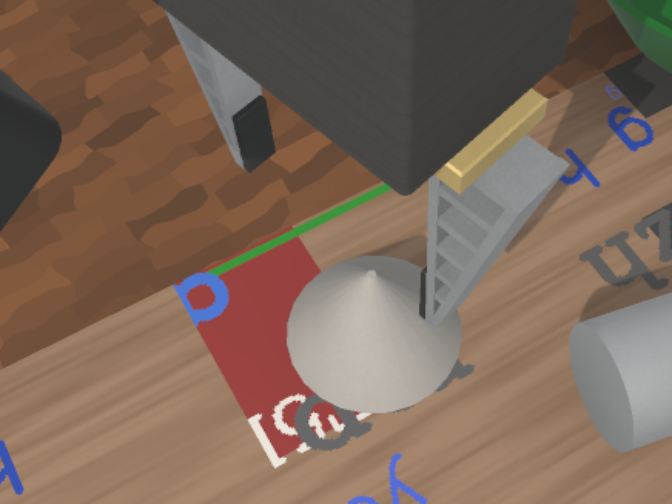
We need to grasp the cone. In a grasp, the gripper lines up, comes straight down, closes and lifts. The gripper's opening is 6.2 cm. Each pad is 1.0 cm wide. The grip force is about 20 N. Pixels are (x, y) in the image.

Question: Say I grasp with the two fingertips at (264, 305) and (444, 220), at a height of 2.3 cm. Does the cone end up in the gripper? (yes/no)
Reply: no
